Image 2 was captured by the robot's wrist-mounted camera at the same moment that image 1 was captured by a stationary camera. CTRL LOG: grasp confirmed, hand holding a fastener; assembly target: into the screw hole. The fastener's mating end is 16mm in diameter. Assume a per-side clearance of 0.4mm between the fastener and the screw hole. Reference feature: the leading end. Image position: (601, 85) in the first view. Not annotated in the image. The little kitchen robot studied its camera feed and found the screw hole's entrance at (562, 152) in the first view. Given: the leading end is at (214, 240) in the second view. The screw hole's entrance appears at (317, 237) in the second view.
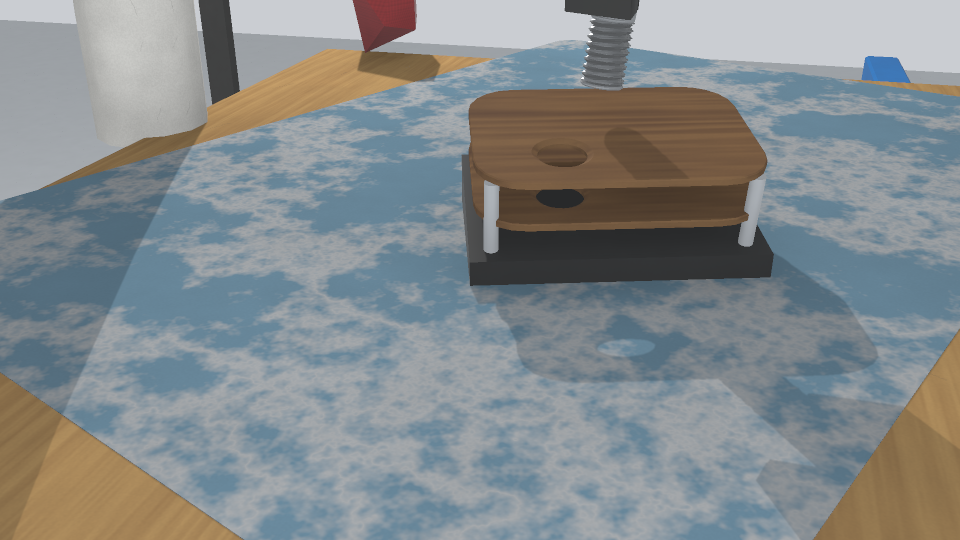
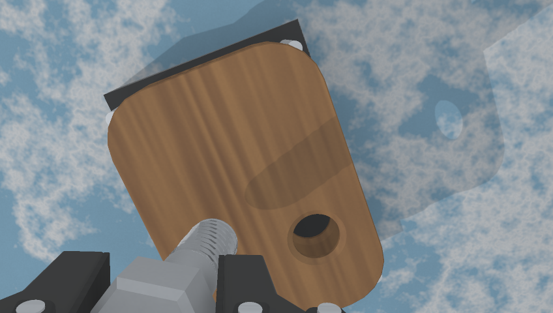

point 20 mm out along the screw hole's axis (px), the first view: (565, 96)
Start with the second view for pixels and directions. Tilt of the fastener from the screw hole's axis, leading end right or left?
right
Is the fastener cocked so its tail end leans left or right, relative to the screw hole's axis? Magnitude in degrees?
left, 13°
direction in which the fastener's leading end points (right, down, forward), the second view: [0.15, -0.20, 0.97]
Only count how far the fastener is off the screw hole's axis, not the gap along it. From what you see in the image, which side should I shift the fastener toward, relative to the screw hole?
The right
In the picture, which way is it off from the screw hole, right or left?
left
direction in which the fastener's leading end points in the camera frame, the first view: [-0.12, 0.92, 0.38]
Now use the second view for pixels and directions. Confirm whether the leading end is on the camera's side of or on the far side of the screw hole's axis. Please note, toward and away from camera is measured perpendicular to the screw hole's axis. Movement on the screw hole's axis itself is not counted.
camera's side
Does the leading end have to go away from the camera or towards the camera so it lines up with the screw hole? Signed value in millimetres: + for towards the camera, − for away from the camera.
-10.7
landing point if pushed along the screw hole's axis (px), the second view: (215, 227)
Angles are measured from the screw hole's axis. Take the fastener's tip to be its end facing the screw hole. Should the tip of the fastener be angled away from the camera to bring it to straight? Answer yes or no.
no
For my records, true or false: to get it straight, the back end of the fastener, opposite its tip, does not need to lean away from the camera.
False
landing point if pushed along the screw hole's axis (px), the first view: (599, 111)
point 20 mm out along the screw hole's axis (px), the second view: (329, 266)
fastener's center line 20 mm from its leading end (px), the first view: (611, 29)
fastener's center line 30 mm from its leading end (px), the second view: (180, 288)
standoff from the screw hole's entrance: 10.1 mm
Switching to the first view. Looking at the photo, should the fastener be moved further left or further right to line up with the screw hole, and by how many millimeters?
Further left, 11.7 mm
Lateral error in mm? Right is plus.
11.7 mm
